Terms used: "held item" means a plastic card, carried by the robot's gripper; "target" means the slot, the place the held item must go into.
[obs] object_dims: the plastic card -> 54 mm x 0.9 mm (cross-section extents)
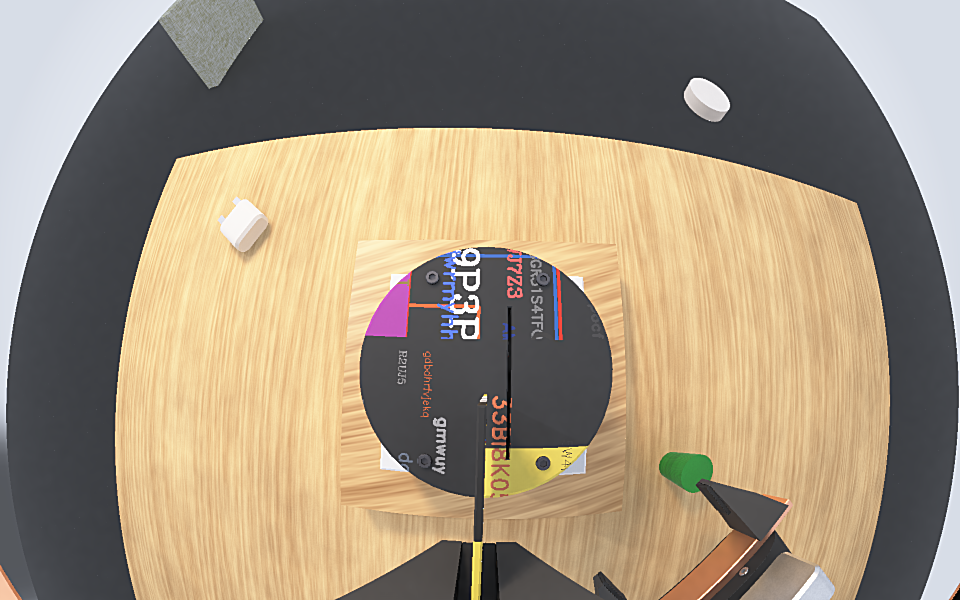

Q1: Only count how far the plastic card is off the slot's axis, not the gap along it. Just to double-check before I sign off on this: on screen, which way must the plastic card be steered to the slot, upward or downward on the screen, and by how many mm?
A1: Upward, 30.9 mm
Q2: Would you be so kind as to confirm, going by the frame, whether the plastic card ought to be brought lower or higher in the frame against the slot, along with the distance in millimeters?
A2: Higher, 30.9 mm
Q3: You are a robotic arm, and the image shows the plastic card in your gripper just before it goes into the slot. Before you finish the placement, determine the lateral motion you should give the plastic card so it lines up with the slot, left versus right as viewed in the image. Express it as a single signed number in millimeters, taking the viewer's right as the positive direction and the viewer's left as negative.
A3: +9.0 mm
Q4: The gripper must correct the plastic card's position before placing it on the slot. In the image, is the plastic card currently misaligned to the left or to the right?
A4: To the left
